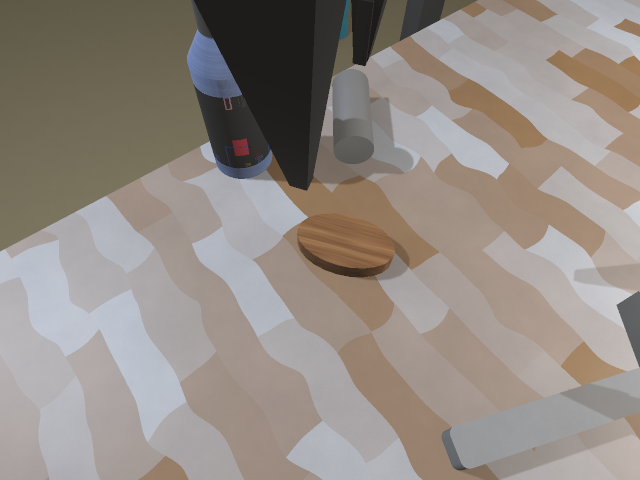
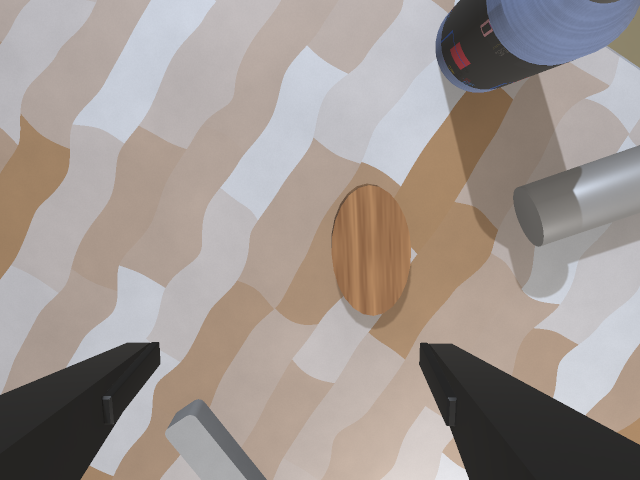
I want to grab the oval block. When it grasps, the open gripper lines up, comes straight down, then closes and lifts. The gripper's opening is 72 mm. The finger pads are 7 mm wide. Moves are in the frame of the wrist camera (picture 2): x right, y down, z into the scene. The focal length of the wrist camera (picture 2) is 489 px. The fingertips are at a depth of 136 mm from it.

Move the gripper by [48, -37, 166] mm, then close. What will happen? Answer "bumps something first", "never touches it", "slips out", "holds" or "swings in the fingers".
holds
